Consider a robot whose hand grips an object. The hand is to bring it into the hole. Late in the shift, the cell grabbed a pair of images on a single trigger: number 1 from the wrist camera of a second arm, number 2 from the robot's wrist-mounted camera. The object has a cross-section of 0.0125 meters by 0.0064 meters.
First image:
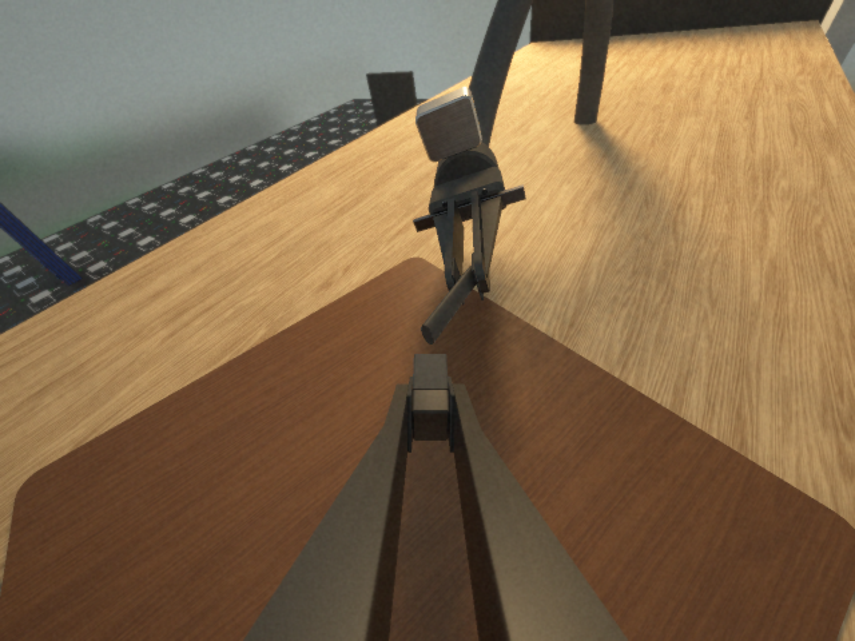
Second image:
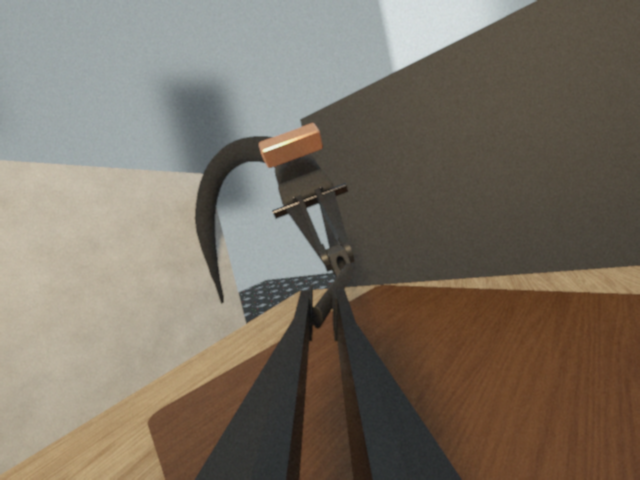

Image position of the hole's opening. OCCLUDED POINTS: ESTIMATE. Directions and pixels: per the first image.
[430, 368]

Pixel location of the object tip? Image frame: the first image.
[427, 335]

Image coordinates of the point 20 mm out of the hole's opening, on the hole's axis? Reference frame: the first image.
[429, 337]

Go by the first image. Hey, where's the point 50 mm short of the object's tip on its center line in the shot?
[466, 284]

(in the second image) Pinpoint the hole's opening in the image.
[341, 263]

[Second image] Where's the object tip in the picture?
[349, 271]

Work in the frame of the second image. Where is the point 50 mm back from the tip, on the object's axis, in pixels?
[324, 306]

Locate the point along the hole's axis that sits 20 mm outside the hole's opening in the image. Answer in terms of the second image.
[346, 269]

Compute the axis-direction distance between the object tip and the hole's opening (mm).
22 mm

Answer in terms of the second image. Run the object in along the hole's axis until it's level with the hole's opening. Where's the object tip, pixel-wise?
[343, 264]

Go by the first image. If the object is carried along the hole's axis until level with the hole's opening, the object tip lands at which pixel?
[427, 370]

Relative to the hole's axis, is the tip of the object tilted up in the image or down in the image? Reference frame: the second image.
up

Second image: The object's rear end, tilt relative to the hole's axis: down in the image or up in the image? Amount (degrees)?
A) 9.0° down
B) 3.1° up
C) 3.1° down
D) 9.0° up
A

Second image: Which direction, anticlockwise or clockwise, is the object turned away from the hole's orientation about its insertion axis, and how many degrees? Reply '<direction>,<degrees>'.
clockwise,20.1

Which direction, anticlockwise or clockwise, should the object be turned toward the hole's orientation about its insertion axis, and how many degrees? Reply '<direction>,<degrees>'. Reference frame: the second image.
anticlockwise,20.1

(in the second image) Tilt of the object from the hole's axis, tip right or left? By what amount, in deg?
right, 25.9°

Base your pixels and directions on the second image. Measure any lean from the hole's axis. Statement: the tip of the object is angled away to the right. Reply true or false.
true

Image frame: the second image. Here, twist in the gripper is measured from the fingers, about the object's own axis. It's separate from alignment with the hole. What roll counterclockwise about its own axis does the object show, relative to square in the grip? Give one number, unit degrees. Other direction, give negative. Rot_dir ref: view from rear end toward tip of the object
+1.5

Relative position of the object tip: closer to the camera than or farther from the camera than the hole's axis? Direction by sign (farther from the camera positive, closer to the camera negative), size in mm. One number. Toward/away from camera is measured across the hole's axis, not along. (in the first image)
+1
